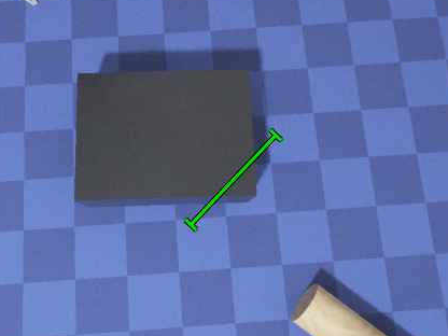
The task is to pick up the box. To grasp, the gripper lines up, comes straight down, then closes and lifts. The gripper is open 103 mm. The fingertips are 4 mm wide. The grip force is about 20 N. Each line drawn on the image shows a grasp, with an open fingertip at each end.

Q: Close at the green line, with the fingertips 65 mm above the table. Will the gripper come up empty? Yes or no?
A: Yes
